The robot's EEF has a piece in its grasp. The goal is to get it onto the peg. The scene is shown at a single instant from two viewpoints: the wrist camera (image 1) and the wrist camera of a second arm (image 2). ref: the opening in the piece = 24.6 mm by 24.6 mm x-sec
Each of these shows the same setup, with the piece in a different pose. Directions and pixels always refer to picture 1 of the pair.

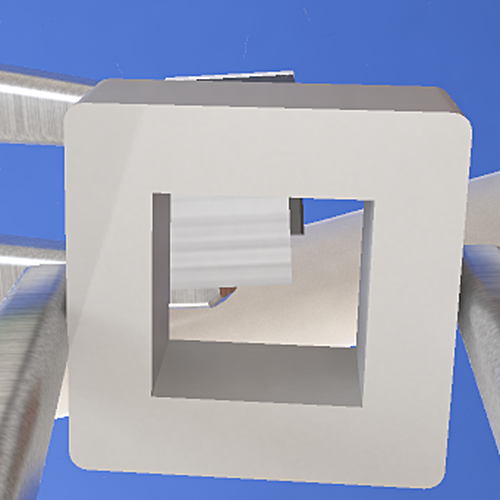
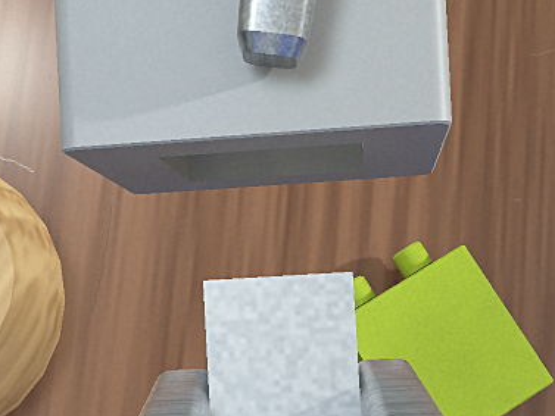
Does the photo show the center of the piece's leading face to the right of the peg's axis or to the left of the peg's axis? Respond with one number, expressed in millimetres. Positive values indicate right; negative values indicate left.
5

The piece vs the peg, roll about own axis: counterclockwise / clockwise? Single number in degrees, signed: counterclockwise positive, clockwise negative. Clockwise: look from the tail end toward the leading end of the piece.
-4

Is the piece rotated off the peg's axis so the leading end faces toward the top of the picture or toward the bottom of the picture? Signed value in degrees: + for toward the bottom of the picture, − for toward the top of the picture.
0

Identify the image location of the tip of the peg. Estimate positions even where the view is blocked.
(227, 228)

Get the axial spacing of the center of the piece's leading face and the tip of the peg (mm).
16 mm

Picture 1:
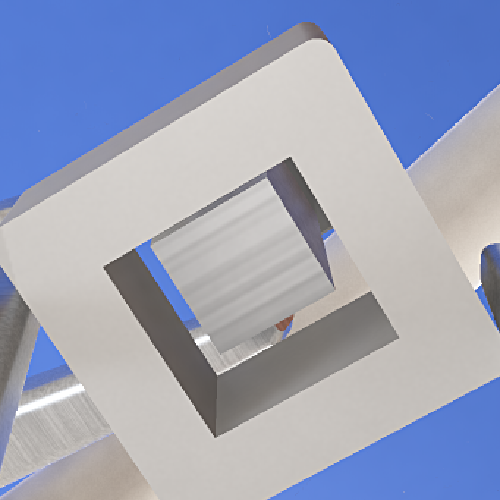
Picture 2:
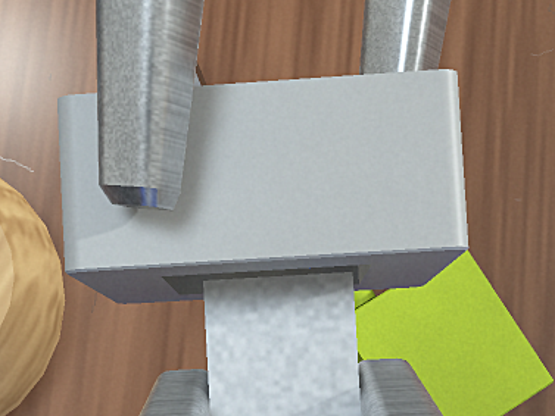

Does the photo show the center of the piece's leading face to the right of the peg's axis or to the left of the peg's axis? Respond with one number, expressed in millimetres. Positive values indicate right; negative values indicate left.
1

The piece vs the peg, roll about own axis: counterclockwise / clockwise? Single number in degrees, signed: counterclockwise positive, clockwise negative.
0

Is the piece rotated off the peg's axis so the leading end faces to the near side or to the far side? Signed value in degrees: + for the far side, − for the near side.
0

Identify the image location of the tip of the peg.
(243, 268)

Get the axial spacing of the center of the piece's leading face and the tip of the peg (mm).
1 mm

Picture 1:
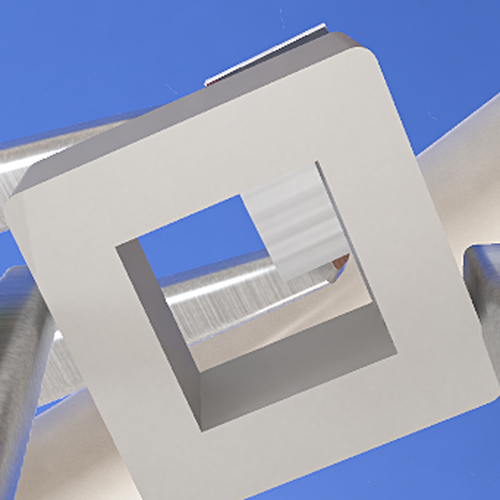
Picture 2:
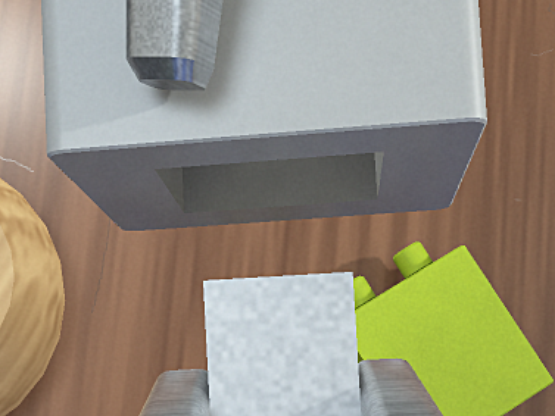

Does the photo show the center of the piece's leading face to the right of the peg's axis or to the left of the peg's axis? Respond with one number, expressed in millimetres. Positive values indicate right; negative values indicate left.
-9

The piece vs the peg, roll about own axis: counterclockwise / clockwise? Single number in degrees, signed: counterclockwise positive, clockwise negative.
-3

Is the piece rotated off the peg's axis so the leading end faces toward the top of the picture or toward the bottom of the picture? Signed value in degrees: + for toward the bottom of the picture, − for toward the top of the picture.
1

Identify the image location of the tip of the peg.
(314, 200)

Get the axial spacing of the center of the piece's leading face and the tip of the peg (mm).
11 mm
